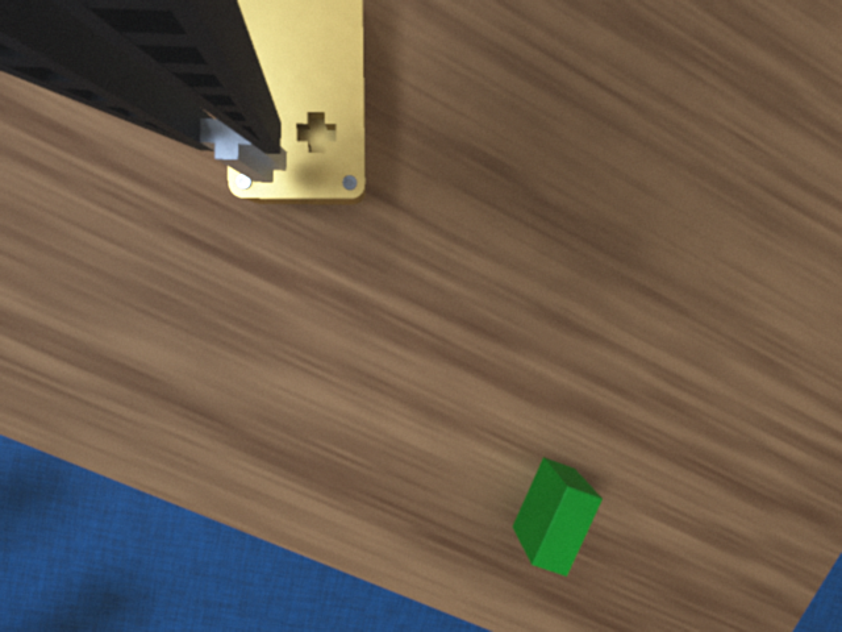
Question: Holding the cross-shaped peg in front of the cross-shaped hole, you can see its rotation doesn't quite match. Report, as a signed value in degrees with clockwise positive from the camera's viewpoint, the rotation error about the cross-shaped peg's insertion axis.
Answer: +3.5 degrees
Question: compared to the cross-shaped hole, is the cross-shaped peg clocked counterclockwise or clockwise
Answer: clockwise
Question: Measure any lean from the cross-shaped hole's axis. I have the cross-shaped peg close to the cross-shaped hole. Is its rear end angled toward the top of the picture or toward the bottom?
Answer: Top
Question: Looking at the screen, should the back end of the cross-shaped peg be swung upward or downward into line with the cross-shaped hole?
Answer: downward
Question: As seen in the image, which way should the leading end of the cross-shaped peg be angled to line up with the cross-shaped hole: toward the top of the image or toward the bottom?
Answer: top
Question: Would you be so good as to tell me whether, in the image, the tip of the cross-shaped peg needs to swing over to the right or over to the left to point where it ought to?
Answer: It needs to swing 7.2° over to the left.
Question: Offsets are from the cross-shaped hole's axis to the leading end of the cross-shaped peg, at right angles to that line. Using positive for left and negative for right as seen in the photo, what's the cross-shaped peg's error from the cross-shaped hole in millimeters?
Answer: +13.9 mm
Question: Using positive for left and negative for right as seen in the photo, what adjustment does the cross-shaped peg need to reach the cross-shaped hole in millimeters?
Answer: -13.9 mm
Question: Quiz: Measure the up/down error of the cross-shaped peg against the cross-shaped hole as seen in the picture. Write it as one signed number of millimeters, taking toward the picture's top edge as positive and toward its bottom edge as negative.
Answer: -13.7 mm
